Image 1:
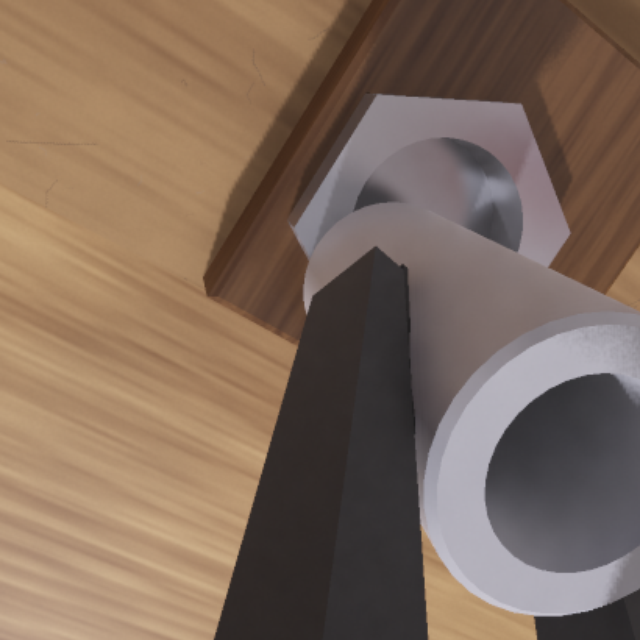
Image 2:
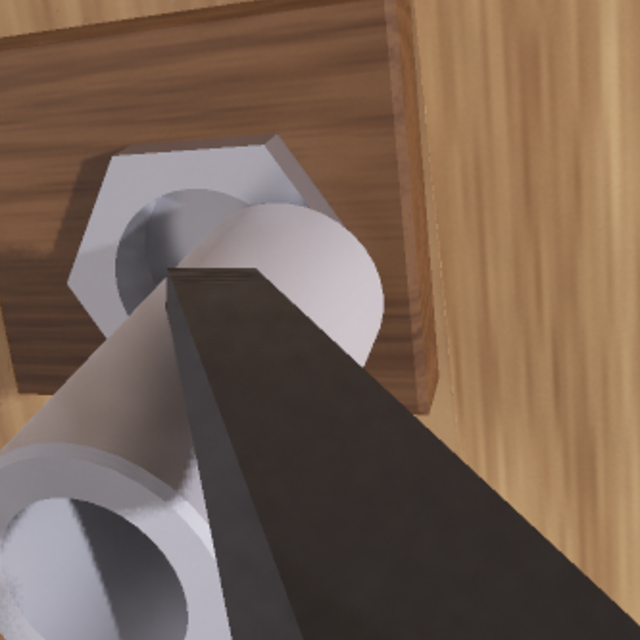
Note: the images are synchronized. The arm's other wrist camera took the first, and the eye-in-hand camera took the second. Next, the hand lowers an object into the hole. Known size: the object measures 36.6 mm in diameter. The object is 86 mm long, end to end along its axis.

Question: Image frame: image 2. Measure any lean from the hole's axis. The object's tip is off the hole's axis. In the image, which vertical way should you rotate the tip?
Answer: Down

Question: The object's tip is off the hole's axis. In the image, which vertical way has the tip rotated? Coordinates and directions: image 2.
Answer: Up

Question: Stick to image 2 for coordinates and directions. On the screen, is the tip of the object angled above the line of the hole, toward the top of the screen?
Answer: Yes

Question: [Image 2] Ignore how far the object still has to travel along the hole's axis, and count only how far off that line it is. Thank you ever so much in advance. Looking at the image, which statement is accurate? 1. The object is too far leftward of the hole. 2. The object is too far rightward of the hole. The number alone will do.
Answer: 2
